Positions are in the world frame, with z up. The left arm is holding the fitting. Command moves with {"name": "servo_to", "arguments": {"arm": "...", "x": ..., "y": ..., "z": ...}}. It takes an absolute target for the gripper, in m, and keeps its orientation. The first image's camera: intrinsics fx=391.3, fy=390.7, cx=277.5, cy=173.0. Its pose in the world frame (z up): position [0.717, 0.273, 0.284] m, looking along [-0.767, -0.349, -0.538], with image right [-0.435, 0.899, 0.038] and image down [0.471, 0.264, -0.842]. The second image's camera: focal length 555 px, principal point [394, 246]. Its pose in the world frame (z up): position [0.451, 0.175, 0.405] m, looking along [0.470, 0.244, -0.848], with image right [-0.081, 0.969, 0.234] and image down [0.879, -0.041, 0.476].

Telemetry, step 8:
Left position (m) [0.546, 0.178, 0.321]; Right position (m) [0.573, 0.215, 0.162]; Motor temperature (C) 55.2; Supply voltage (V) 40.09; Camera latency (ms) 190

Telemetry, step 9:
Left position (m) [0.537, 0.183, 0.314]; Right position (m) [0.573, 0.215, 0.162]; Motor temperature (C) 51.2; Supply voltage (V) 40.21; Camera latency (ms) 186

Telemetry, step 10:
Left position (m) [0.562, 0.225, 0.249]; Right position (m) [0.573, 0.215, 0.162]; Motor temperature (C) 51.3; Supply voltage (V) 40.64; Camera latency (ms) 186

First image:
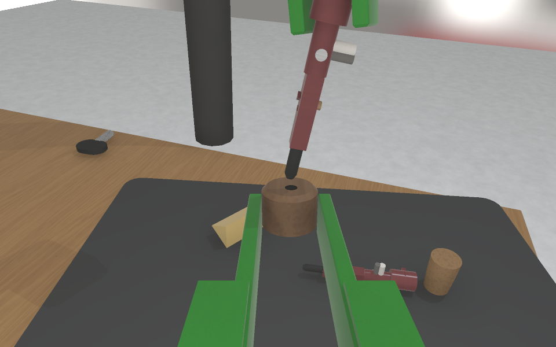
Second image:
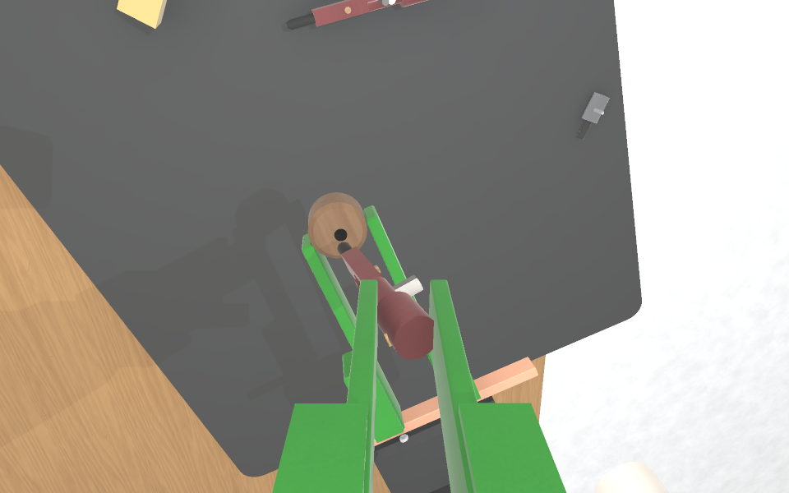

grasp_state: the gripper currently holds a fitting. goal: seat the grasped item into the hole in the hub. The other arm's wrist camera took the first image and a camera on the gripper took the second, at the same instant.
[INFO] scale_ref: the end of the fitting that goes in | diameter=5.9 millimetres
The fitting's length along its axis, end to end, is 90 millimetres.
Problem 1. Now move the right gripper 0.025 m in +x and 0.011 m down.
{"name": "servo_to", "arguments": {"arm": "right", "x": 0.598, "y": 0.215, "z": 0.151}}
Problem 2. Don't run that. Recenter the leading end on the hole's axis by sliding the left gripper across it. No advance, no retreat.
{"name": "servo_to", "arguments": {"arm": "left", "x": 0.559, "y": 0.224, "z": 0.248}}
